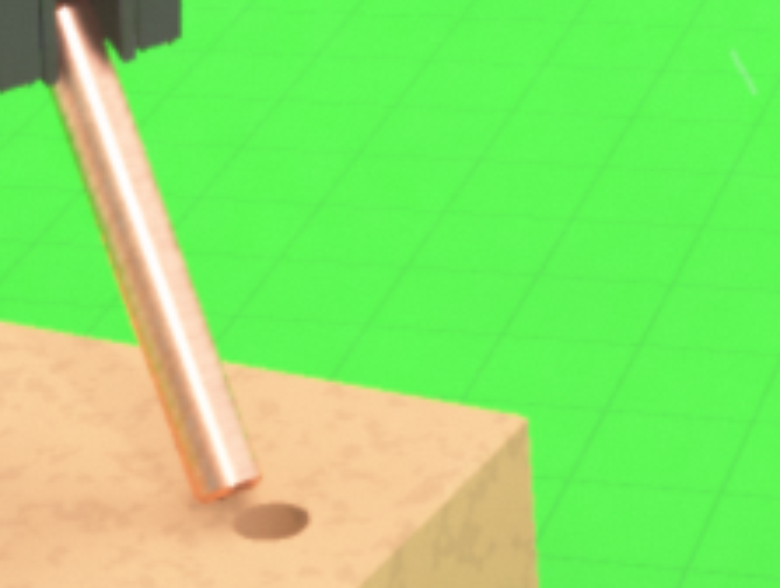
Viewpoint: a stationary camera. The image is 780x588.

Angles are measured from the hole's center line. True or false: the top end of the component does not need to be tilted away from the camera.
True
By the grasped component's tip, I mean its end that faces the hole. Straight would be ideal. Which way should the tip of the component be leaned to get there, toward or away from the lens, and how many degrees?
Away from the lens, 31°
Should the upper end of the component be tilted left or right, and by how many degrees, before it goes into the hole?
Right, 14 degrees
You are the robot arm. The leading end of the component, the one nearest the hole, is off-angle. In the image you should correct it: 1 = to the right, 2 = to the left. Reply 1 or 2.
2
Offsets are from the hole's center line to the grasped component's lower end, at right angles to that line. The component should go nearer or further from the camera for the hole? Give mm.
Nearer, 1.7 mm.
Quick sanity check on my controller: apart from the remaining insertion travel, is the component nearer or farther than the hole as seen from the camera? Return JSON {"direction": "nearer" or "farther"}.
{"direction": "farther"}
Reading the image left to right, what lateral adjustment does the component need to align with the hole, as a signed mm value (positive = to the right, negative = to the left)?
+2.2 mm
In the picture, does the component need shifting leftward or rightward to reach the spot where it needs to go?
It needs shifting rightward.
